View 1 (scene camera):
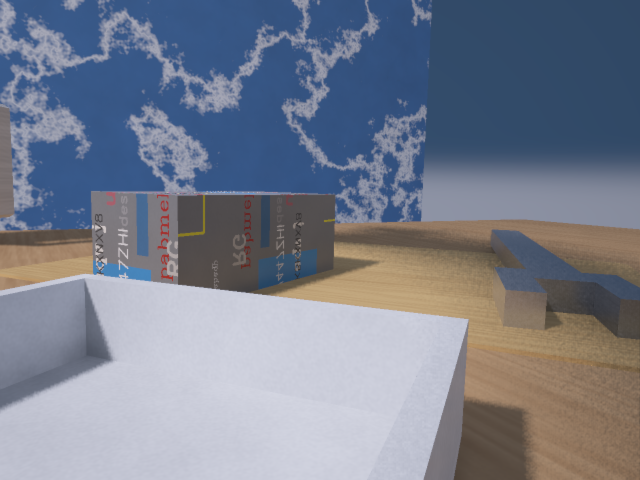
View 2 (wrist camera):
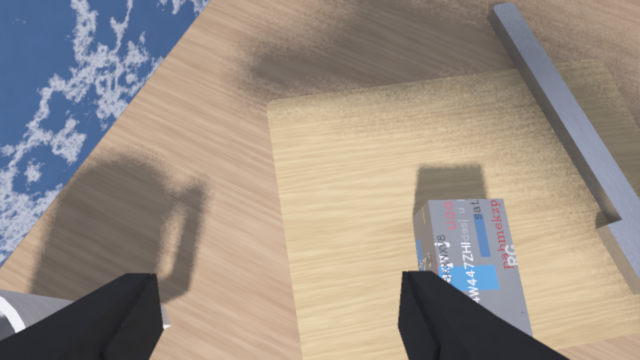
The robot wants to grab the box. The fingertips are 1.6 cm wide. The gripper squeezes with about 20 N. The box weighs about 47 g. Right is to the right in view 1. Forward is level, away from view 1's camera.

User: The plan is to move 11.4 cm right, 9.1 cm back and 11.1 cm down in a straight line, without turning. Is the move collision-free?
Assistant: Yes.
